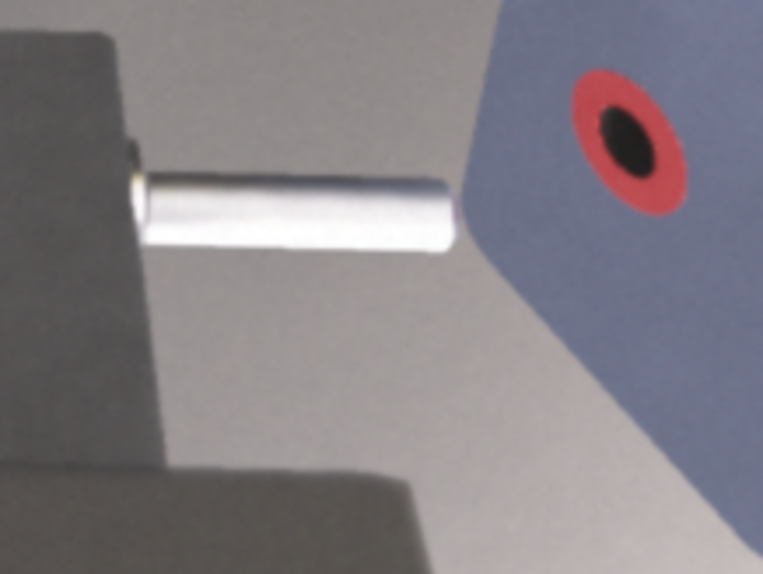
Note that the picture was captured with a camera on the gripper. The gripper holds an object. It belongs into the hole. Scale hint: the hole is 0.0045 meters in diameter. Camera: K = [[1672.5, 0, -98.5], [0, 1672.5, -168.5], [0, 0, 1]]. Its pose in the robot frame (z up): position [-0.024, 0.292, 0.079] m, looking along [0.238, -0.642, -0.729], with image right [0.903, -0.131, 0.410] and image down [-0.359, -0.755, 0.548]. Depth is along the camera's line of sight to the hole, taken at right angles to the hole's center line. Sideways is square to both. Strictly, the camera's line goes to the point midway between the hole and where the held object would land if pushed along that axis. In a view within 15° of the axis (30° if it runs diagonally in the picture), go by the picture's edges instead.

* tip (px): [451, 213]
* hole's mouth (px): [627, 141]
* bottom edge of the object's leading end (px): [453, 238]
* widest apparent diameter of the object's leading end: 50 px
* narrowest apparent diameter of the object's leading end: 15 px
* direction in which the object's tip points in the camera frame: [1.00, 0.02, -0.01]
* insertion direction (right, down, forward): [0.91, -0.31, 0.28]
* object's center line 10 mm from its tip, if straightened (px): [303, 281]
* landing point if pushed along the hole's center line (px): [599, 146]
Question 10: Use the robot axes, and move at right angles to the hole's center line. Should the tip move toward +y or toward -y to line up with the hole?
+y
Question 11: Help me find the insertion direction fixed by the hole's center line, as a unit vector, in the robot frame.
[1.00, -0.06, 0.00]
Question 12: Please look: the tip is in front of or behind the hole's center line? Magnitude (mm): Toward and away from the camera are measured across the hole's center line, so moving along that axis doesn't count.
2.7 mm behind
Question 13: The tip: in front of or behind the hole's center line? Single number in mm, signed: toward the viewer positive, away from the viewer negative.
-2.7
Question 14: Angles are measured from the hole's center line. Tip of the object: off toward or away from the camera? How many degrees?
Toward, 9°
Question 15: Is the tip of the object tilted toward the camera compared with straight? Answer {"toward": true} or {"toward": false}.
{"toward": true}
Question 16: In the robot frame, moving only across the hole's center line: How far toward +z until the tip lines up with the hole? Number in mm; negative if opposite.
1.7
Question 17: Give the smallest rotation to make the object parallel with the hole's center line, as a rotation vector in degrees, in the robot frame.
[2, 25, 5]
